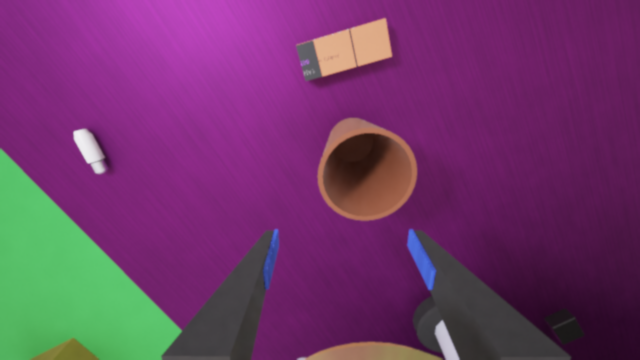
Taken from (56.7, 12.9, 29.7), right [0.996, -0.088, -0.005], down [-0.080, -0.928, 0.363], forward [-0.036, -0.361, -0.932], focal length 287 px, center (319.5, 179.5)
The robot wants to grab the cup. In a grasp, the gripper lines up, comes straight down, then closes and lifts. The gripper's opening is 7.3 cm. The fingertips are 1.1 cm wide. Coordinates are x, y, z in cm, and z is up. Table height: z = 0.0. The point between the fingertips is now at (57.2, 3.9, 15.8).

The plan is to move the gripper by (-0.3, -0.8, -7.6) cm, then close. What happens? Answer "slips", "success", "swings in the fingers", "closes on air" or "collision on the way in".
collision on the way in

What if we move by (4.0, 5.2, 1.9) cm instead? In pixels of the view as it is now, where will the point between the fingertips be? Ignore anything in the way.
(432, 151)

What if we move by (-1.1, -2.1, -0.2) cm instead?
(327, 267)

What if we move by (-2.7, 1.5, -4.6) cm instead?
(299, 185)

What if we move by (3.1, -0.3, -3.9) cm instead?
(384, 206)

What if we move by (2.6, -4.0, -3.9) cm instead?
(378, 251)

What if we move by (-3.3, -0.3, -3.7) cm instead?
(292, 215)

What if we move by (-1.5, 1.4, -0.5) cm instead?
(315, 212)

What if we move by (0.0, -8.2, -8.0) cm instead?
(342, 265)
